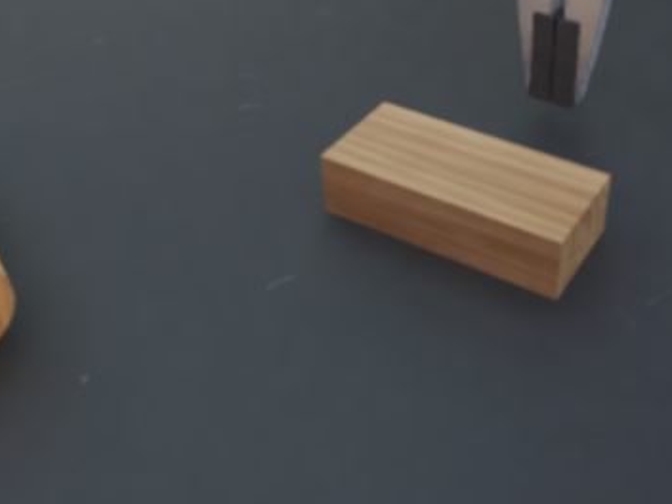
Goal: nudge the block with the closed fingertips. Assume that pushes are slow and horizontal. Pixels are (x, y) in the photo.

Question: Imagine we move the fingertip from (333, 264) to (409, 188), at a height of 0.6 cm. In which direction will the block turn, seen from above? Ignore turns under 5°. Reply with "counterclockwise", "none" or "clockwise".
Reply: clockwise
